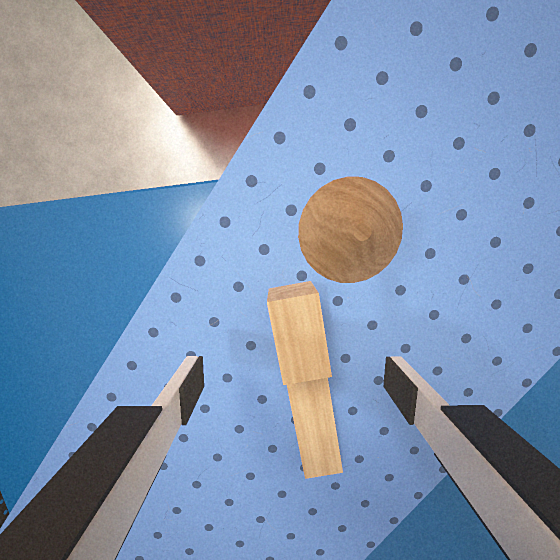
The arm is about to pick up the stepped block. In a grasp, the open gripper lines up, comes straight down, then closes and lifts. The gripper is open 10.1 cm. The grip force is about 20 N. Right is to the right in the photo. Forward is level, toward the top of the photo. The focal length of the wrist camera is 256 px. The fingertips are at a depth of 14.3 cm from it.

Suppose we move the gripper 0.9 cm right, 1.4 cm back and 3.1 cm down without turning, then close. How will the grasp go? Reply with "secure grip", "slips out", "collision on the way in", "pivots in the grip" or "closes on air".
secure grip

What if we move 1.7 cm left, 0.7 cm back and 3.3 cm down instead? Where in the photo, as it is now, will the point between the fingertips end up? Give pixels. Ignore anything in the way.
[266, 355]
